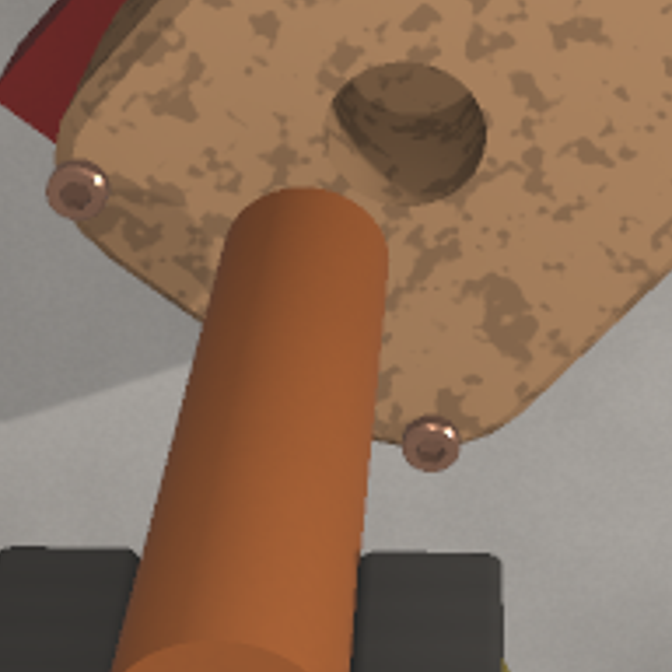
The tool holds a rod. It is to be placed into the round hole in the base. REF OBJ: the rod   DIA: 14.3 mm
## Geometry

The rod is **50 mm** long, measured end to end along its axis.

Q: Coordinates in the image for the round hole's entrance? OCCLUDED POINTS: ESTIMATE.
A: [405, 135]

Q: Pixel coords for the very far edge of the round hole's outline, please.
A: [394, 205]

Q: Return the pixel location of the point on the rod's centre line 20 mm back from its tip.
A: [279, 408]

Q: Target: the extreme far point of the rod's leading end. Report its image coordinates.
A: [296, 330]

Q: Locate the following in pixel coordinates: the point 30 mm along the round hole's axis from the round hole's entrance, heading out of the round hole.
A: [386, 335]

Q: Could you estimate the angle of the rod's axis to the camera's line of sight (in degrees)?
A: 33

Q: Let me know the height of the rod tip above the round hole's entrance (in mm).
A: 9.2

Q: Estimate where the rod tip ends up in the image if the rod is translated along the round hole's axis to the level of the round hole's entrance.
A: [315, 204]

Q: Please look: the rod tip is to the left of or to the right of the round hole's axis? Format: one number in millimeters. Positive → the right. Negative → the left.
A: -7.1

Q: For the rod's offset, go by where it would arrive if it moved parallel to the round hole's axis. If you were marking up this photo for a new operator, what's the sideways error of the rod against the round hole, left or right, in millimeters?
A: Left, 7.1 mm

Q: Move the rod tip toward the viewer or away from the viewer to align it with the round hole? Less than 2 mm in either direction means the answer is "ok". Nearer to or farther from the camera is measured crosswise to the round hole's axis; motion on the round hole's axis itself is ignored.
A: Toward

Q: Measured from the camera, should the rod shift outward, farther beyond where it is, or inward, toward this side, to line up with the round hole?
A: Inward

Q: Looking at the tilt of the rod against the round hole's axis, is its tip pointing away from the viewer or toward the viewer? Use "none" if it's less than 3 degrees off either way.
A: none
